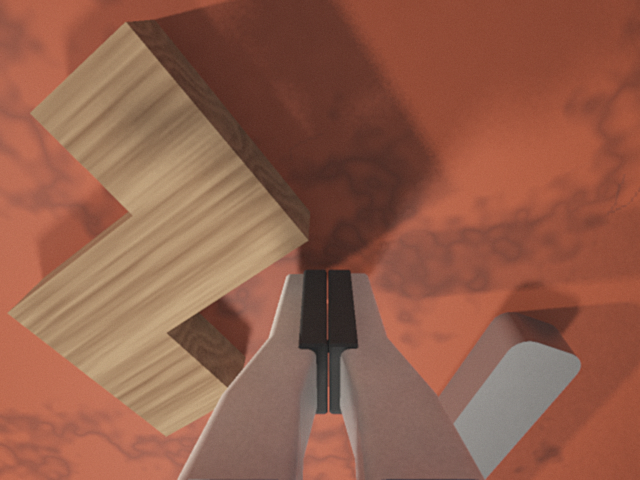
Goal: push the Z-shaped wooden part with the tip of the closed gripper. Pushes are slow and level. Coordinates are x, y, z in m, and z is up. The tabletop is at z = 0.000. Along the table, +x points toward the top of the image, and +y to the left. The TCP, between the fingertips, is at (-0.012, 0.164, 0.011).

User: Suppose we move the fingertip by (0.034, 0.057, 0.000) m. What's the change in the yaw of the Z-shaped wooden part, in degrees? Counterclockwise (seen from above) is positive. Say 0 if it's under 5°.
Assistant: 57
